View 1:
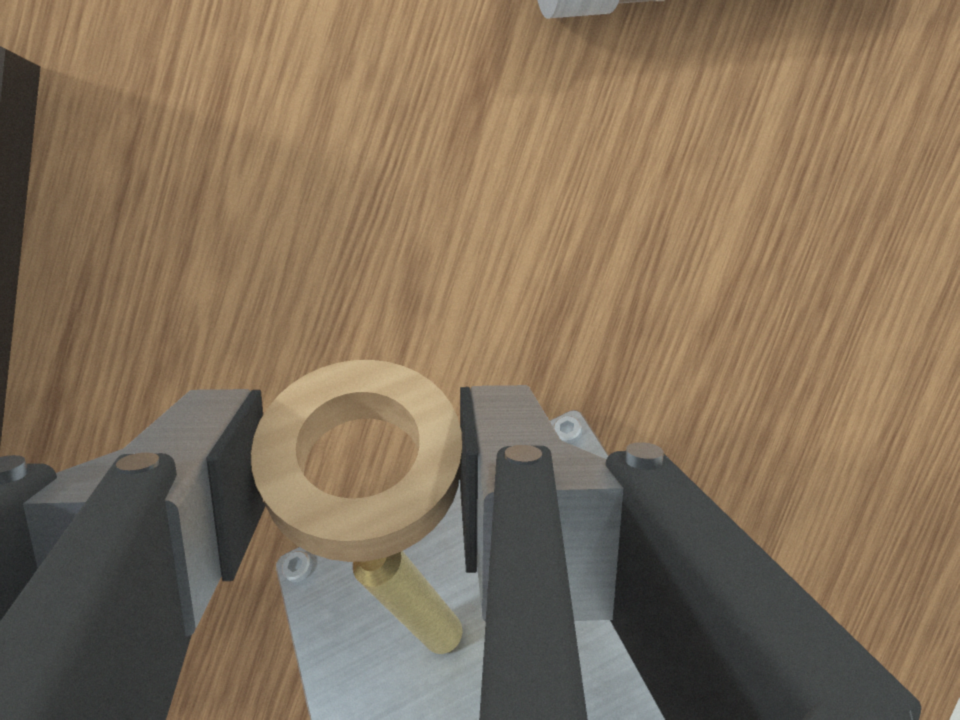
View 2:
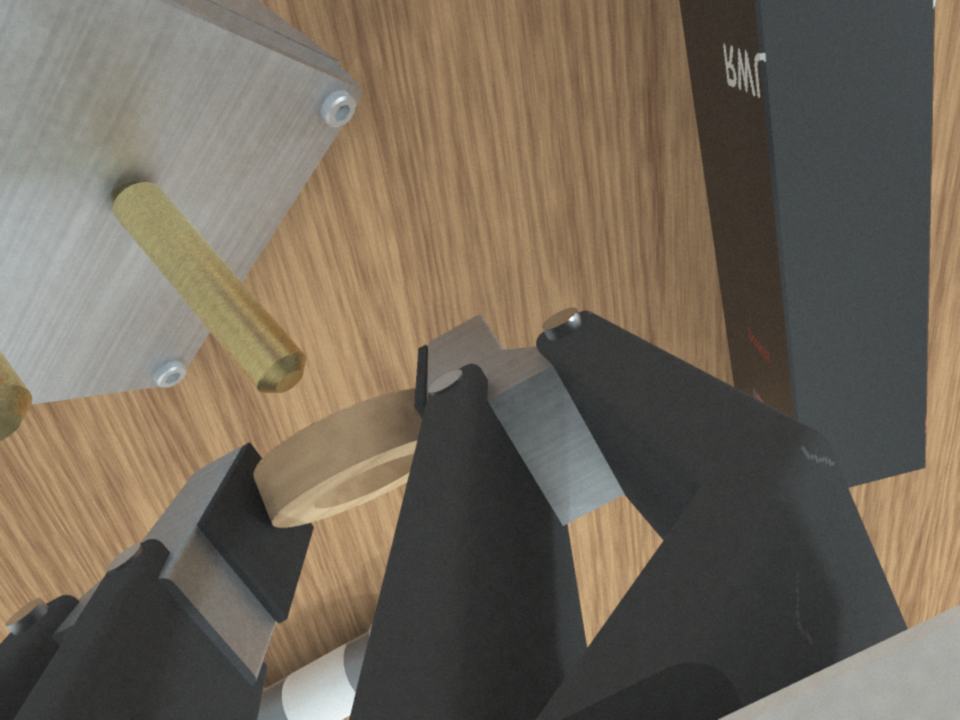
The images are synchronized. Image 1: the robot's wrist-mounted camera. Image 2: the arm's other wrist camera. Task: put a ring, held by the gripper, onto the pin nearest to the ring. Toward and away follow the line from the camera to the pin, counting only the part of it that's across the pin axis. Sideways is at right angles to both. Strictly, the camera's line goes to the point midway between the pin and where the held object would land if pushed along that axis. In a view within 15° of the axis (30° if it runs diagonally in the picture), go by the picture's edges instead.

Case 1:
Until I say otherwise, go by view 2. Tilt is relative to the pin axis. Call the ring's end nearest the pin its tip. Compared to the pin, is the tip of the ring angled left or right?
Right.
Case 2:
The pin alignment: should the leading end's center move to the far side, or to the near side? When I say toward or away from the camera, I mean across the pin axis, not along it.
Near side
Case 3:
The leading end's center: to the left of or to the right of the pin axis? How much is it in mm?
Right, 2 mm
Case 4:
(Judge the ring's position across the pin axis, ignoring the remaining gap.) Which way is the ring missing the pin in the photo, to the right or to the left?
It's missing it to the right.
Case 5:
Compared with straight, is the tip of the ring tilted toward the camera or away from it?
The tip is tilted 2.7° toward the camera.
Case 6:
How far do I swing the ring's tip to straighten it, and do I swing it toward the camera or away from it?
2.7°, away from the camera
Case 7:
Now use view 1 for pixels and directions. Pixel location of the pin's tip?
[372, 556]
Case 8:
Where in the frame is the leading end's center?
[363, 467]
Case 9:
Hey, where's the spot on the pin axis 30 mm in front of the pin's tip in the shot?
[292, 469]
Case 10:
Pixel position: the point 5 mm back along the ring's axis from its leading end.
[360, 452]
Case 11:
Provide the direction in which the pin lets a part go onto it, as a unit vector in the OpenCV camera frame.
[0.22, 0.60, 0.77]
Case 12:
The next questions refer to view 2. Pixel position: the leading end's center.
[351, 435]
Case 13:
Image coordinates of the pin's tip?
[289, 381]
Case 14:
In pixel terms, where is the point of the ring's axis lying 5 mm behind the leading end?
[364, 463]
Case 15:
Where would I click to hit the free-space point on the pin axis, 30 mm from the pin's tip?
[419, 535]
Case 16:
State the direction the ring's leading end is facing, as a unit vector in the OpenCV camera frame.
[-0.44, -0.86, 0.26]
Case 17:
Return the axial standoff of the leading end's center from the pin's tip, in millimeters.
9 mm
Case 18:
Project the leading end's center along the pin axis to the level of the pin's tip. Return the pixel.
[317, 395]
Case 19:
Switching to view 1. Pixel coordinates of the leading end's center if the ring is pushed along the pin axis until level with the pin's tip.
[381, 492]
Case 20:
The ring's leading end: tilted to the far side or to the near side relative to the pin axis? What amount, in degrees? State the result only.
Far side, 10.9°
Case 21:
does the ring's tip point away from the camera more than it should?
yes
